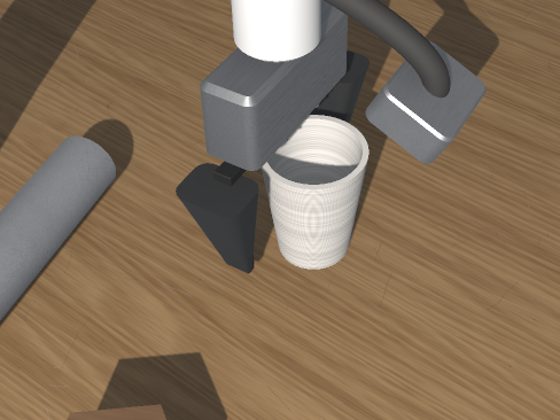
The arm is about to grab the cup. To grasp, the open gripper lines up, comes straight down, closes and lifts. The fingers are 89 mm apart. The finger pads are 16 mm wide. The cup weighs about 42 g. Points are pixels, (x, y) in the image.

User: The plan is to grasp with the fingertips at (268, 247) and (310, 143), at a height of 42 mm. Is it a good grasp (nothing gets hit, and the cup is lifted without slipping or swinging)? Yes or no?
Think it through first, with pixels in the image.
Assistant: Way in: clear.
The fingers overlap it by 35 mm from their tips.
Width at the pads: 57 mm
Once gripped, the pads press on it about 10° from head-on.
Weight: about 42 g
Center of mass: (313, 200), 14 mm horizontally from the middle of where it's gripped
The pads can hold that.
Answer: Yes
